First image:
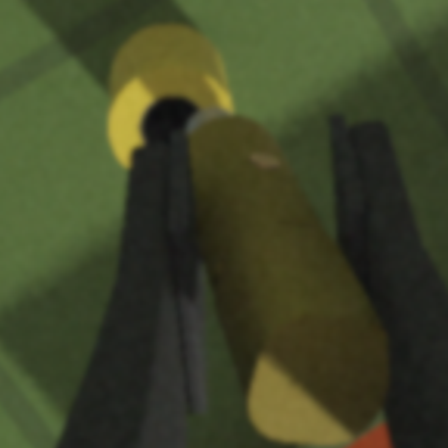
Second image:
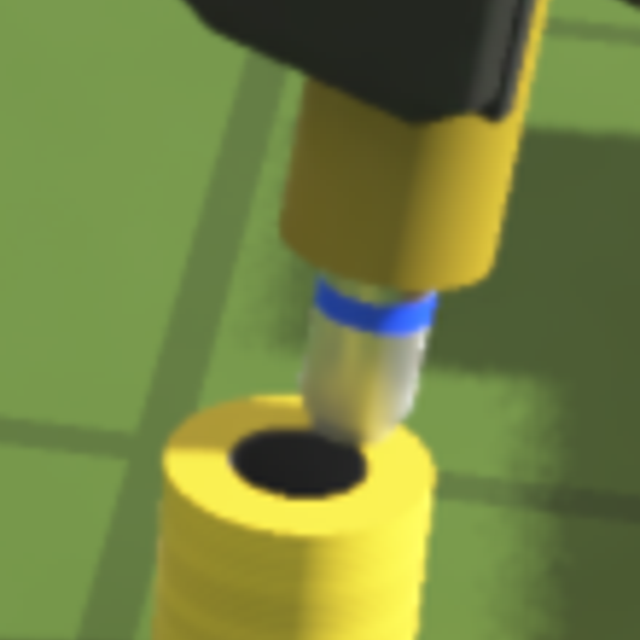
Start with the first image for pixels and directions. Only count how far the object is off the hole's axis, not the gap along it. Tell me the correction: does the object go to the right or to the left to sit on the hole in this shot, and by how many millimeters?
To the left, 3.6 millimeters
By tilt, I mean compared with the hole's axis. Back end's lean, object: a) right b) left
a
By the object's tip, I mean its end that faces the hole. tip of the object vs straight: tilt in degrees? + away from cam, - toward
-2°
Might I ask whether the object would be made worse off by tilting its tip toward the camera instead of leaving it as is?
Yes
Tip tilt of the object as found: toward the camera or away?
As found, the tip is tilted 2° toward the camera.
